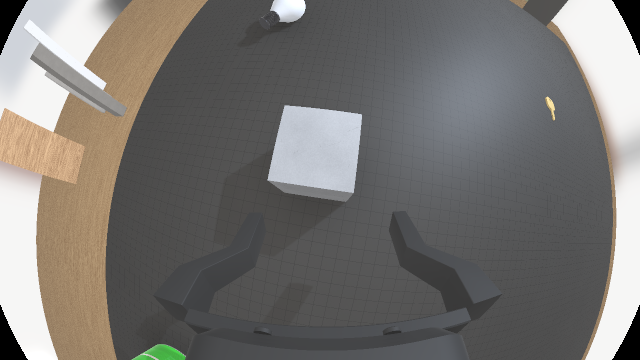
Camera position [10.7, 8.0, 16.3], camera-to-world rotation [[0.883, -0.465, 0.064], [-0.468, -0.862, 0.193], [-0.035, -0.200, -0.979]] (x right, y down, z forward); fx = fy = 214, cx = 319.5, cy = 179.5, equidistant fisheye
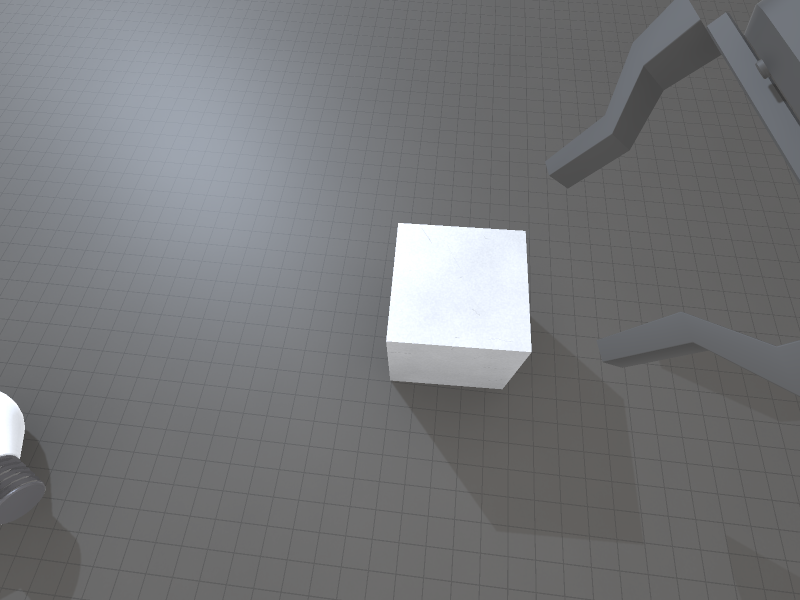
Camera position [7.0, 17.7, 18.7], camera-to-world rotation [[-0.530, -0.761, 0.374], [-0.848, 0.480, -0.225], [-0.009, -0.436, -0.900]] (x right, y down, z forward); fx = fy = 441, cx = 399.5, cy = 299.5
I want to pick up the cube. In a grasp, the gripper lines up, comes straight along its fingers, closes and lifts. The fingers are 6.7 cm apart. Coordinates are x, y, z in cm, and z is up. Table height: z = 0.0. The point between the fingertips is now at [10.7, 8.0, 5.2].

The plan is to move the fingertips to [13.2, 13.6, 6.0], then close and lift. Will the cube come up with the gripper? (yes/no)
no

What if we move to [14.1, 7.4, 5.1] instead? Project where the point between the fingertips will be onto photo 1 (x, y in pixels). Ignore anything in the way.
[387, 202]

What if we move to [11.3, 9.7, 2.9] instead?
[322, 193]

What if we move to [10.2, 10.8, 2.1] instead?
[301, 189]
